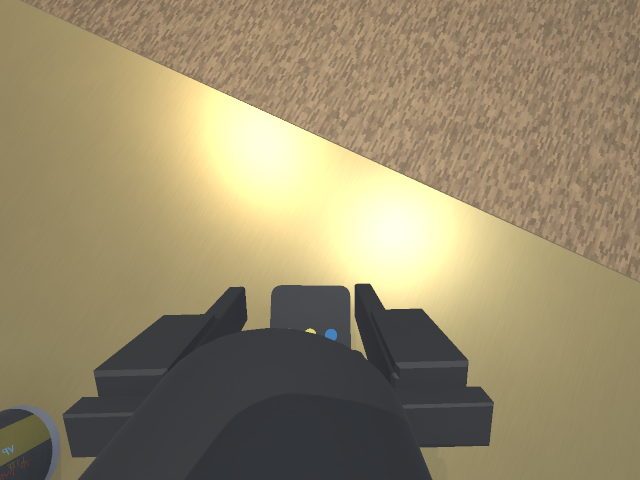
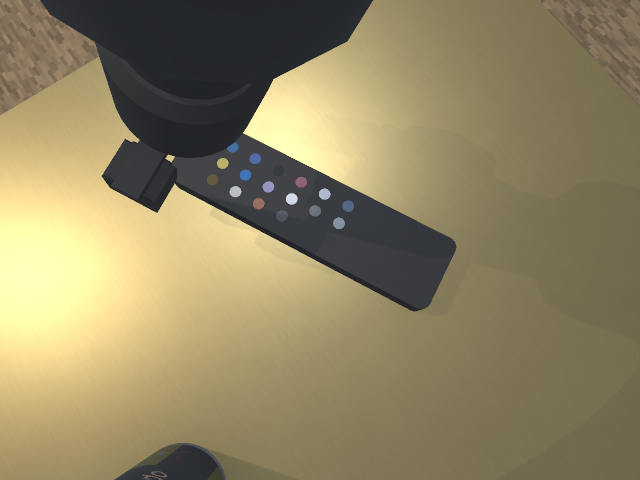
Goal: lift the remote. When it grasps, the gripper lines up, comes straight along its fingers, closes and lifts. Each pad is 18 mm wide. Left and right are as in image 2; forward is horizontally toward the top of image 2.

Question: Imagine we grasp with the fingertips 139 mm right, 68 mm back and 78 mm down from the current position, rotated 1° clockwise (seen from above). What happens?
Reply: A finger hits the table on the way in.
